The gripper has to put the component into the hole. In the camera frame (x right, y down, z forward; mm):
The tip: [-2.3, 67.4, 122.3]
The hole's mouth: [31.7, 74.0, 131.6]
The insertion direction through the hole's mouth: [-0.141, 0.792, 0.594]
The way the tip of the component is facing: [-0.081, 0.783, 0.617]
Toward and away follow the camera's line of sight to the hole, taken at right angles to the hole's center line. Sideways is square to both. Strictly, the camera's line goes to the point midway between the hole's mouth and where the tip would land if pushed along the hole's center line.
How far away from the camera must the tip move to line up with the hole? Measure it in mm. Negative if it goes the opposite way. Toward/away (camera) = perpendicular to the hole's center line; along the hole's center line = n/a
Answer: +20.3
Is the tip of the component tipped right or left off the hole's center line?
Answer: right
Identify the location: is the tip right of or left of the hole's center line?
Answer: left
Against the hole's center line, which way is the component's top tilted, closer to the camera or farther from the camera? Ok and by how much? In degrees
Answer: 2.9° closer
